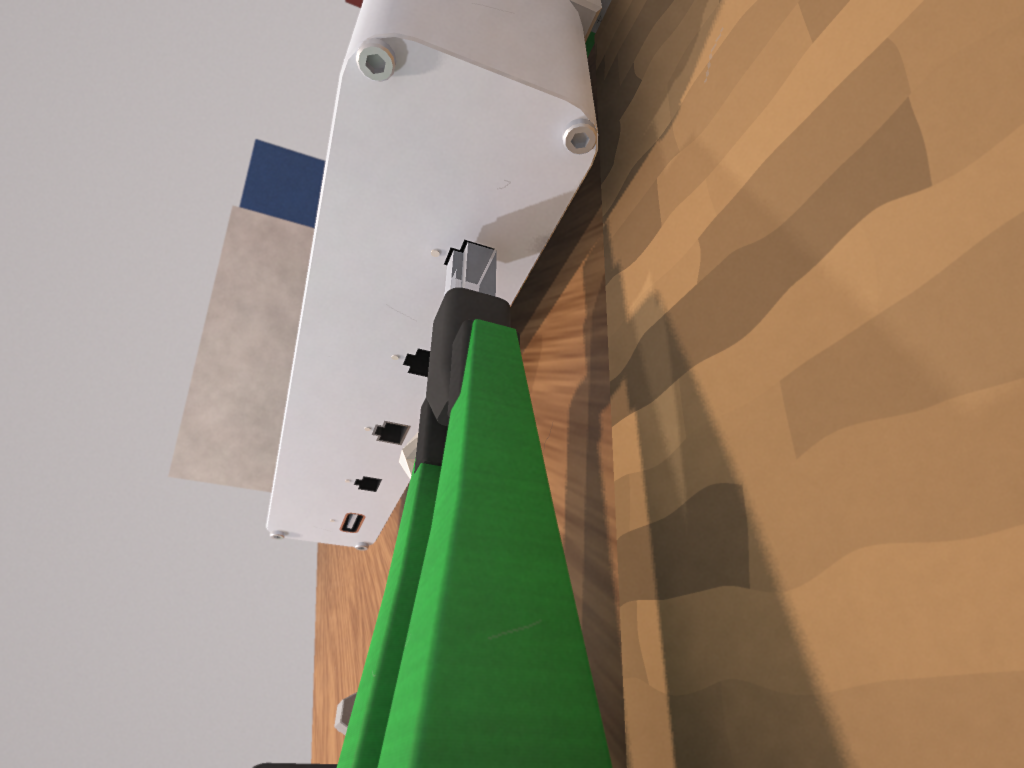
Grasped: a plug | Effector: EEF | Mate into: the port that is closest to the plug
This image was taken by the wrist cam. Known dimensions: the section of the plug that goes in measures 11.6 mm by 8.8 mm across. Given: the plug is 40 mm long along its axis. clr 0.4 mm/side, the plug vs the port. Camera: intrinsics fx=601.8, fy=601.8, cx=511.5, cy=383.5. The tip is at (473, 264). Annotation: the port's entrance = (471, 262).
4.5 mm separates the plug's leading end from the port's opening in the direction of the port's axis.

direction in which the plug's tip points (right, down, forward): [0.00, -0.81, 0.58]
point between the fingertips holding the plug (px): (466, 372)
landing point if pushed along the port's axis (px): (474, 250)
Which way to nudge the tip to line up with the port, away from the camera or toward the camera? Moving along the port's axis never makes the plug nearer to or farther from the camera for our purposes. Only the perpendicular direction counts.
away
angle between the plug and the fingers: 0°
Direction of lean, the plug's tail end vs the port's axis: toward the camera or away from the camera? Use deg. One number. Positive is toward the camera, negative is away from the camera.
0
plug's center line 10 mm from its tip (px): (472, 296)
